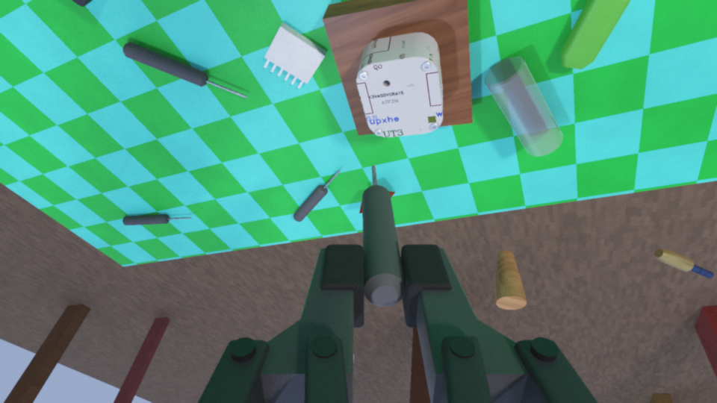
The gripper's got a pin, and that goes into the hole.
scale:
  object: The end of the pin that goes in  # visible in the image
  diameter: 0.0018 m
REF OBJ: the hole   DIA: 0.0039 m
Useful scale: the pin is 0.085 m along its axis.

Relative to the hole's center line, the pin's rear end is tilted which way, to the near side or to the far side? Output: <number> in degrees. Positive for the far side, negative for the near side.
-23
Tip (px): [373, 165]
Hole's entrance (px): [386, 83]
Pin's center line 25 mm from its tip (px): [375, 189]
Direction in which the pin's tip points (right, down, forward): [0.00, -0.45, 0.89]
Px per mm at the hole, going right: 1.9
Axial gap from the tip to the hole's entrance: 6.52 cm
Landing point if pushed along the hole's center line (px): [386, 81]
